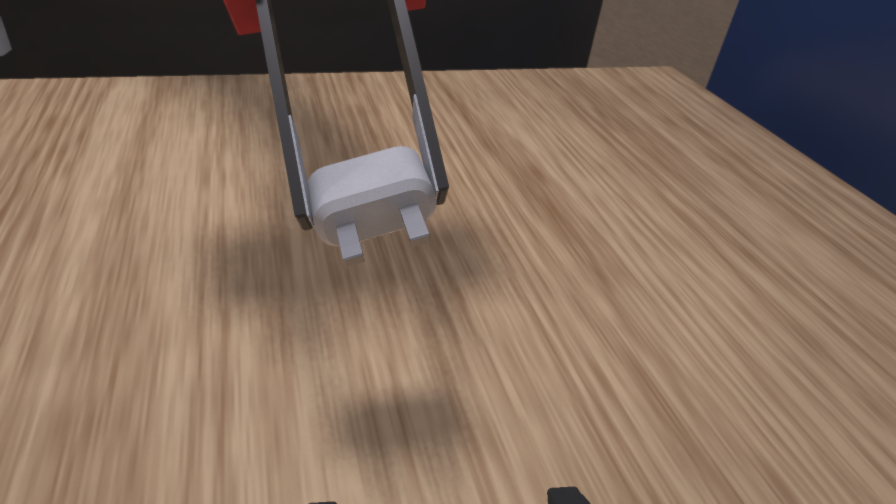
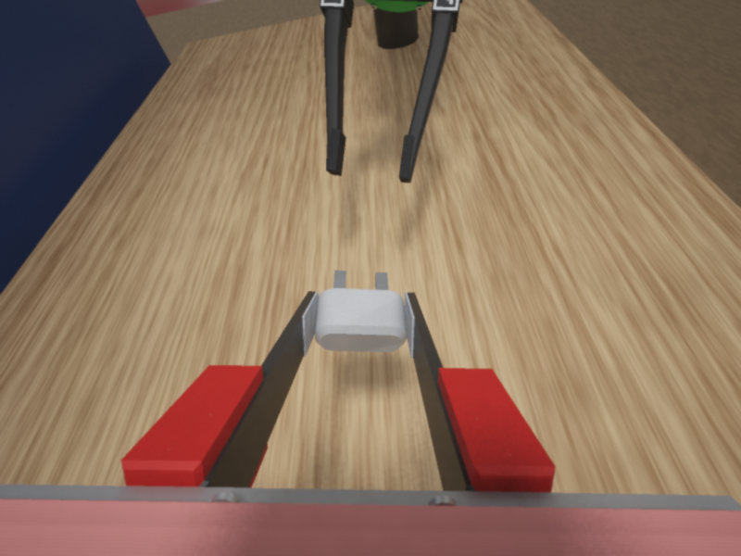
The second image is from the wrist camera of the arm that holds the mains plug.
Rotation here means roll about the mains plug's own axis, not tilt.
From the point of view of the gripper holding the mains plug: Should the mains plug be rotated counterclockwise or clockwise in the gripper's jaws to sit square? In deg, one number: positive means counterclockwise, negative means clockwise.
5

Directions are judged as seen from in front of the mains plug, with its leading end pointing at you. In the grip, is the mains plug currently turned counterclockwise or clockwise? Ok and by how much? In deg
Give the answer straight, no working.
Counterclockwise, 5°
